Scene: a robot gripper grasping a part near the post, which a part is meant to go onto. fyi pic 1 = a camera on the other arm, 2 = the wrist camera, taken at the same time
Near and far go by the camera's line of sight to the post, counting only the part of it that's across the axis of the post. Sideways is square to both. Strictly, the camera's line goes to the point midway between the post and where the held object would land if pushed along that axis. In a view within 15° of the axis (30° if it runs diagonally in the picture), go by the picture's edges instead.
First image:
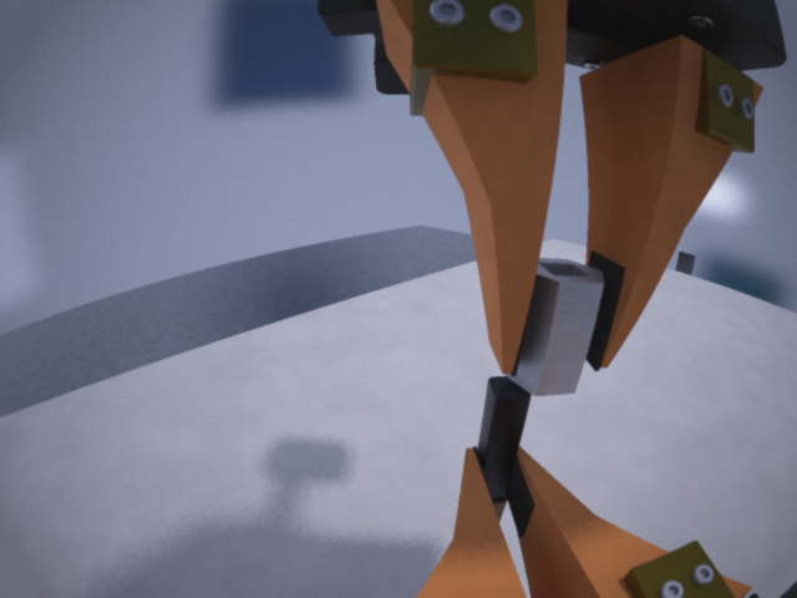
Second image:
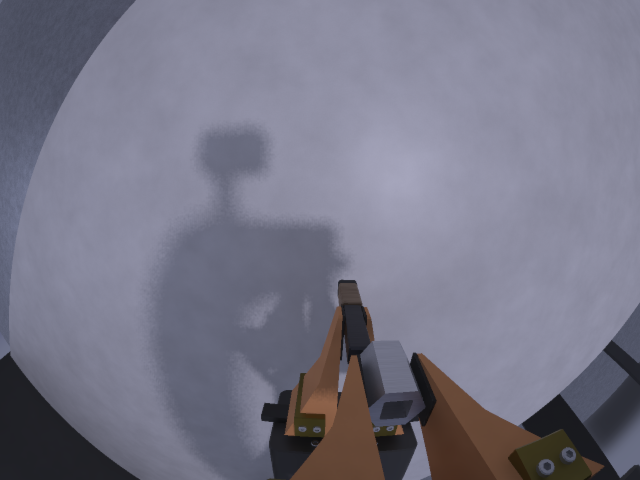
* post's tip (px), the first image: (509, 383)
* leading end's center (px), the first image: (542, 374)
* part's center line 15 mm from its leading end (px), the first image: (554, 321)
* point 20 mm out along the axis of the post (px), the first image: (520, 308)
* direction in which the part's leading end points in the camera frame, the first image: [0.00, 0.92, 0.39]
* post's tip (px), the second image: (359, 357)
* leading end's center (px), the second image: (382, 357)
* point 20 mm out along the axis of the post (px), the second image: (365, 389)
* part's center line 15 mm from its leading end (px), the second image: (389, 383)
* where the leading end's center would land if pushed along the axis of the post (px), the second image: (381, 355)
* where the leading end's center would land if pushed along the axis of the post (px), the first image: (541, 380)
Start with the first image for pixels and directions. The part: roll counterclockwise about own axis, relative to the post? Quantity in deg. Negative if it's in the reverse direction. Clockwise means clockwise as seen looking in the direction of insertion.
0
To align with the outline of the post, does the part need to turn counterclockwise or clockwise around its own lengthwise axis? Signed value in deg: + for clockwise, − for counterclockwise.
0
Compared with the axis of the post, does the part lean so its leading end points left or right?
left
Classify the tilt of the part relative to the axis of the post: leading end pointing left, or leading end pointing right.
left
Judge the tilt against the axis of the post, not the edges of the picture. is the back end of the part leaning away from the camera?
no
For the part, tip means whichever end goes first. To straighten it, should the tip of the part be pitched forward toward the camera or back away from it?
The tip should be pitched forward toward the camera.
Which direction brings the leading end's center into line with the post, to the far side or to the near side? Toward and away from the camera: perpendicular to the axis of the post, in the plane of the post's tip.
near side
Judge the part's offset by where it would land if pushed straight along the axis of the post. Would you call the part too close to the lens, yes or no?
No
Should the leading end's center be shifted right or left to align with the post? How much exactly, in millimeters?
left, 8.0 mm
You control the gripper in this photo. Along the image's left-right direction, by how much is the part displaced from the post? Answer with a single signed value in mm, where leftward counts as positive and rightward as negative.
-8.0 mm
